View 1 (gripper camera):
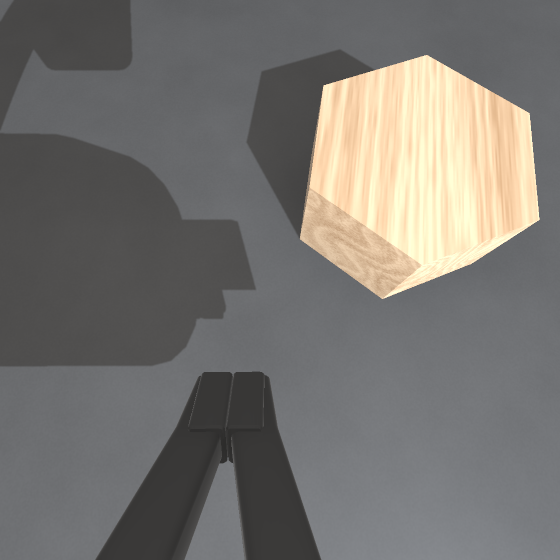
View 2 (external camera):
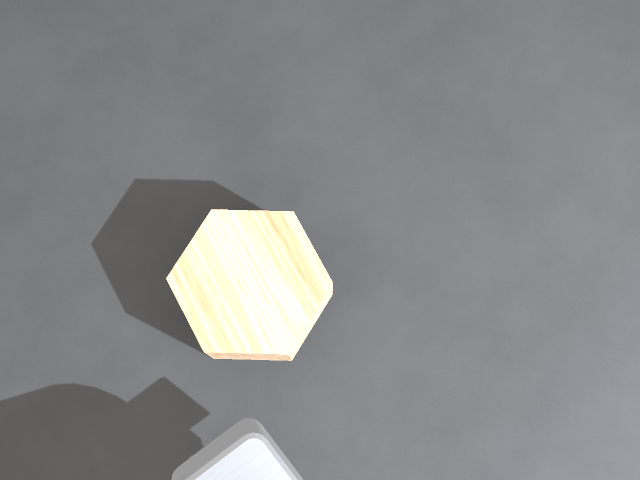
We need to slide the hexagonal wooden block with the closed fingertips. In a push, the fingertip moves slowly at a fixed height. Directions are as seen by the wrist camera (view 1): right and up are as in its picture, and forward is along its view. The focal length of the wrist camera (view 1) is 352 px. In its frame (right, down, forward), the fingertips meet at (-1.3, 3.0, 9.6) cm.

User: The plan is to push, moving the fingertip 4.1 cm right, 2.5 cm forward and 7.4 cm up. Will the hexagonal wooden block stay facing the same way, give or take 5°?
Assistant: No.

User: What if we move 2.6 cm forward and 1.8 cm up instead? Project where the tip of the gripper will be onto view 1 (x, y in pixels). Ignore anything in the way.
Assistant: (243, 314)

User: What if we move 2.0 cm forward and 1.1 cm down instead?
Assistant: (242, 403)
